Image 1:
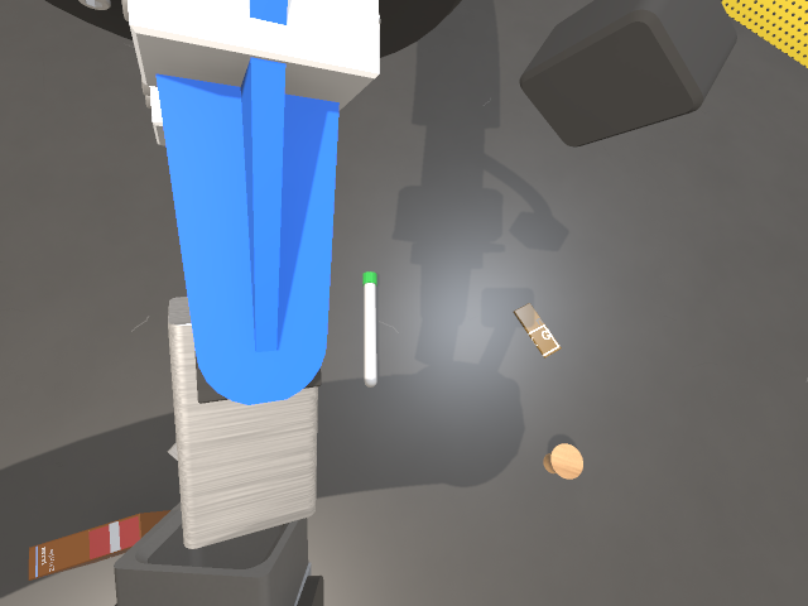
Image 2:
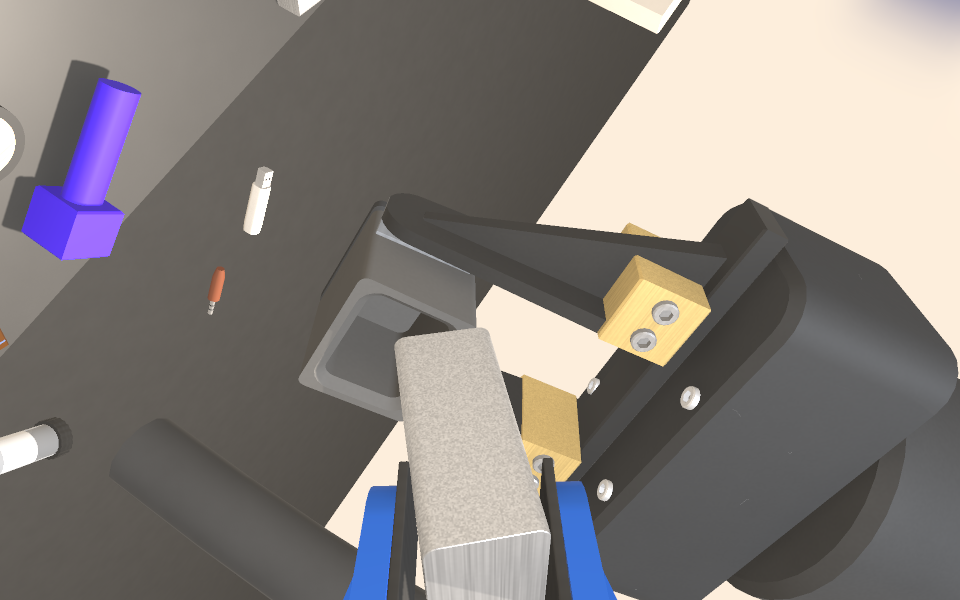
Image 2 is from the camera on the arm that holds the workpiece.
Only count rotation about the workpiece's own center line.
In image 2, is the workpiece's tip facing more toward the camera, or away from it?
Away
